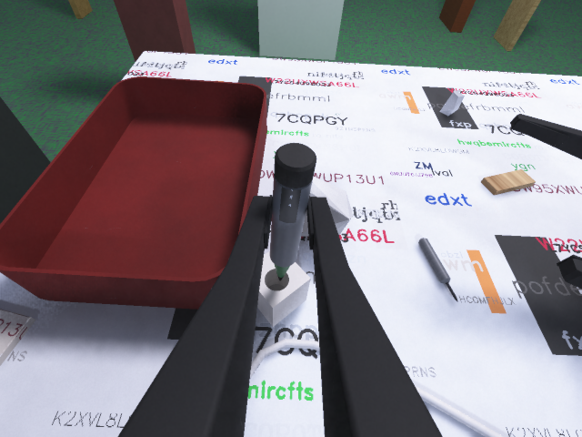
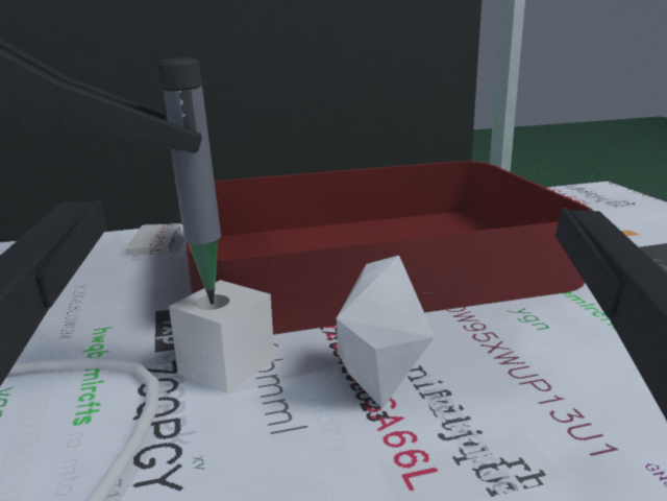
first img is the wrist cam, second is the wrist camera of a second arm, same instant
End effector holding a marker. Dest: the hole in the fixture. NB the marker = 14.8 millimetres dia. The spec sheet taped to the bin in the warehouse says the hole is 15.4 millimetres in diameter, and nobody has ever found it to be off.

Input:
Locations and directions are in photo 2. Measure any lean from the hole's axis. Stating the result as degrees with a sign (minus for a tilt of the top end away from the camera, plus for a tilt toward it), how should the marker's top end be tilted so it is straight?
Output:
-2°
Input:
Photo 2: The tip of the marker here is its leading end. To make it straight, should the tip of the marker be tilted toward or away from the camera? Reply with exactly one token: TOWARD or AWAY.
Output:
TOWARD
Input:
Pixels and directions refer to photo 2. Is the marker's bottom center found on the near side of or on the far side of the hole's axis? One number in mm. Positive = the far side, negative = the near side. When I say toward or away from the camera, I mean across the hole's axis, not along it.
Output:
-2.2
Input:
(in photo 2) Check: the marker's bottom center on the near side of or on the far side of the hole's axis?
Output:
Near side
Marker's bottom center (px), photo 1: (280, 279)
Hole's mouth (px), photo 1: (276, 279)
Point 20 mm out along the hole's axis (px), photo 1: (277, 263)
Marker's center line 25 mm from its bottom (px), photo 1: (282, 260)
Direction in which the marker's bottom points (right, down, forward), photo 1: [-0.08, 0.59, 0.80]
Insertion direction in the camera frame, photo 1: [-0.04, 0.62, 0.78]
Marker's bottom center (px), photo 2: (212, 303)
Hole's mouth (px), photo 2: (212, 302)
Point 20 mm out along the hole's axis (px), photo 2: (207, 259)
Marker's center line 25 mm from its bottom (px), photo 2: (204, 251)
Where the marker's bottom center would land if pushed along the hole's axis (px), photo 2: (212, 304)
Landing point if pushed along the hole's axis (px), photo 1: (280, 279)
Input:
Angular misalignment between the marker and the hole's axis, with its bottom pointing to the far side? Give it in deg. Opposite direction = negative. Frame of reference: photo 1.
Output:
2
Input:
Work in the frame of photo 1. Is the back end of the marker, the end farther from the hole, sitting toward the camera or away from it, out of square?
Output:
Toward the camera
